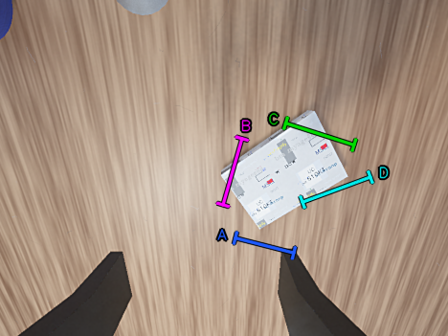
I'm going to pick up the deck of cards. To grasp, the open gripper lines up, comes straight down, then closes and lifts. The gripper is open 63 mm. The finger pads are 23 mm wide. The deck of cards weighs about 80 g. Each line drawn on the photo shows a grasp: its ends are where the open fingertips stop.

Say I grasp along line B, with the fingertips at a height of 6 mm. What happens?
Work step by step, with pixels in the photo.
Open fingertips: (223, 204) and (242, 138)
Way in: clear.
The fingers overlap it by 12 mm from their tips.
They meet a corner or a slope.
That's too steep for friction to hold.
Answer: It slips out as the fingers close.
